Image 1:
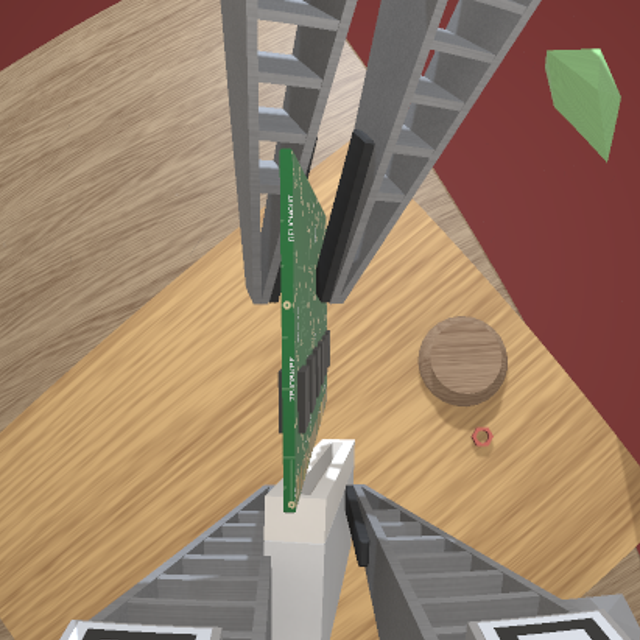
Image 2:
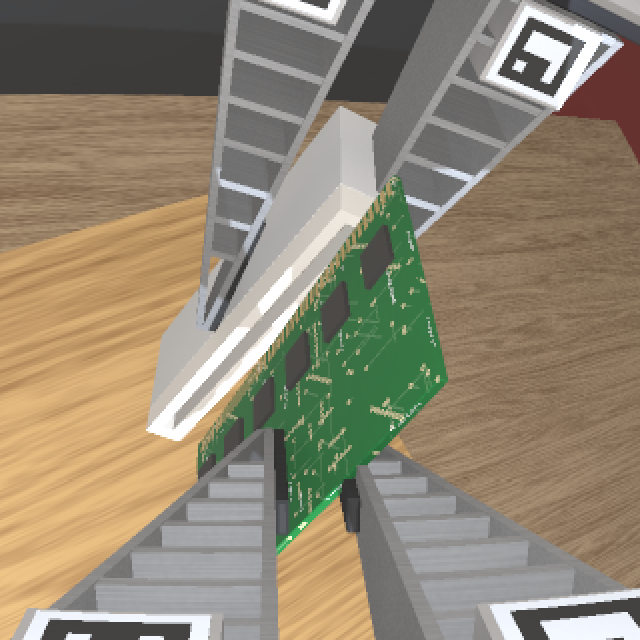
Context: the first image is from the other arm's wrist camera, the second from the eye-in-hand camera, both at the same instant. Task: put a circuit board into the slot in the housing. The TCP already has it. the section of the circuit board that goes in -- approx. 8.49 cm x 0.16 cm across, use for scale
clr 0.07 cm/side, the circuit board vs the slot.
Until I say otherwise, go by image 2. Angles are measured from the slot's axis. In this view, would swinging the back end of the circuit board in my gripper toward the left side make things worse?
No
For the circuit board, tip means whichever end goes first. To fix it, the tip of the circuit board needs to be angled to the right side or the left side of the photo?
It needs to be angled to the right side.
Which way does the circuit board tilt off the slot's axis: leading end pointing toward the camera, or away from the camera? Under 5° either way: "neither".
Away
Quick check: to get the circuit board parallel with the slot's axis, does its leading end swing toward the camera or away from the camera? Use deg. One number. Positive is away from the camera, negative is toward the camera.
-7
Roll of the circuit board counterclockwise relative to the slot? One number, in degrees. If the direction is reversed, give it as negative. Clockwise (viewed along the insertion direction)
+2
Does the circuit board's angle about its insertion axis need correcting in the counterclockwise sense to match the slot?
No.
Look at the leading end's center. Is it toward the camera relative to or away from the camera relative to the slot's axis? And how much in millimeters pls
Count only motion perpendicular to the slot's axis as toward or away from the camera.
Toward, 14.5 mm
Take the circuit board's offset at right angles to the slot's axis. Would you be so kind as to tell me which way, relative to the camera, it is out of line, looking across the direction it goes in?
Toward the camera
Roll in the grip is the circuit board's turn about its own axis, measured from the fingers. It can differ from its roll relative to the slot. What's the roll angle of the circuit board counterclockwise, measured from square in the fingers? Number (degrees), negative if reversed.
-27
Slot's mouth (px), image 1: [323, 459]
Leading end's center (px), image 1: [312, 439]
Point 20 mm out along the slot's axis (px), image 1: [326, 368]
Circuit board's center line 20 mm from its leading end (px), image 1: [311, 336]
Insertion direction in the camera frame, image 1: [-0.02, 1.00, 0.00]
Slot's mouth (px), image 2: [245, 347]
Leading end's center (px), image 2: [284, 330]
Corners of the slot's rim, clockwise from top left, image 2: [344, 228], [357, 234], [173, 431], [163, 428]
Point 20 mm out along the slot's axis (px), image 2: [238, 424]
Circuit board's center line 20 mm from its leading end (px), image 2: [288, 407]
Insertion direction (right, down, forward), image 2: [0.06, -0.75, 0.66]
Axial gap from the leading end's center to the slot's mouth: 6.0 mm
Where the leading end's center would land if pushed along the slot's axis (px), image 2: [286, 307]
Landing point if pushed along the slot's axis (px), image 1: [311, 469]
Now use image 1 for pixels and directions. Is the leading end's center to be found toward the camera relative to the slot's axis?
Yes
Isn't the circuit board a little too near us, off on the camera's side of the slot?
Yes
